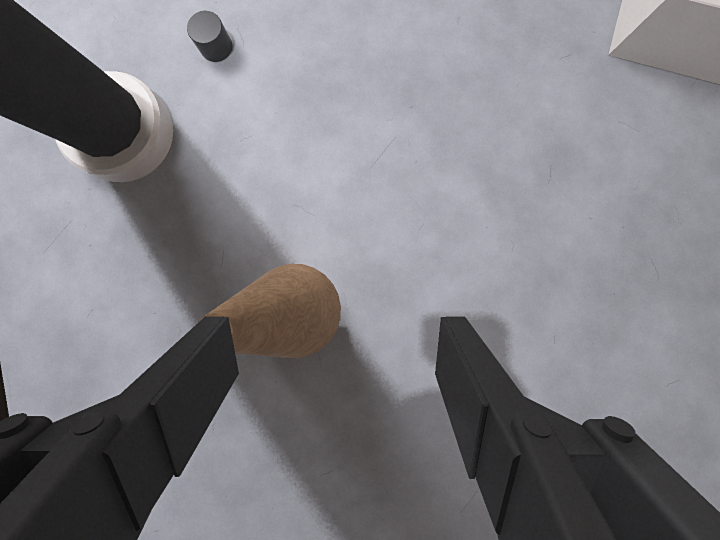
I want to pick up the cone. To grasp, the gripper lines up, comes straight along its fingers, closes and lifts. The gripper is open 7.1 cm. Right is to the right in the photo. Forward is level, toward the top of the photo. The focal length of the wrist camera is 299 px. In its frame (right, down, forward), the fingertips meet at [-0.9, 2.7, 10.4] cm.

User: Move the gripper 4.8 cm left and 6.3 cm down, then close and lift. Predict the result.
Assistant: It's held firmly, and lifts cleanly.
